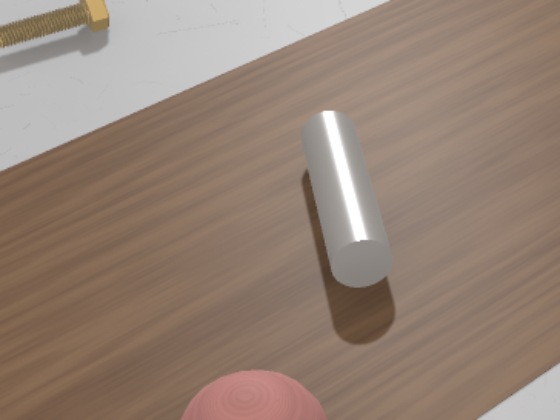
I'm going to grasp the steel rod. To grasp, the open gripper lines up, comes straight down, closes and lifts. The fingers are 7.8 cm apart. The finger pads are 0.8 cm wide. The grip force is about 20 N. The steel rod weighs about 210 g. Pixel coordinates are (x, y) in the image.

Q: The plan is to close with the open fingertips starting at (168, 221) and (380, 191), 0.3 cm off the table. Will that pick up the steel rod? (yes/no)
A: yes
